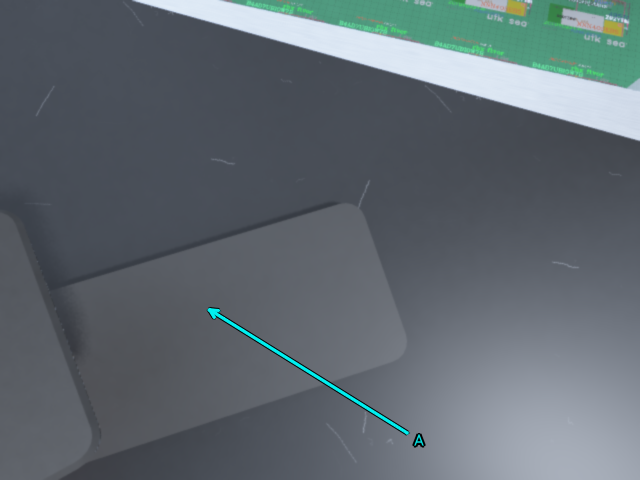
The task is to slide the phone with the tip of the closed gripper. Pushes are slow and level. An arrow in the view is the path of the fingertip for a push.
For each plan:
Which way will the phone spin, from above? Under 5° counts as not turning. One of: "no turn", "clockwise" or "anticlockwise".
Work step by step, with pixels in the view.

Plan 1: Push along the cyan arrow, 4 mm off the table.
Center of mass: [220, 325]
Path: [407, 432] to [209, 309]
Looking along the push, its line passes 3 mm right of the center of mass.
The fingertip meets that side 42° from head-on, so it slides along it, and the force ends up right of the center of mass.
That turns it counterclockwise.
Answer: anticlockwise
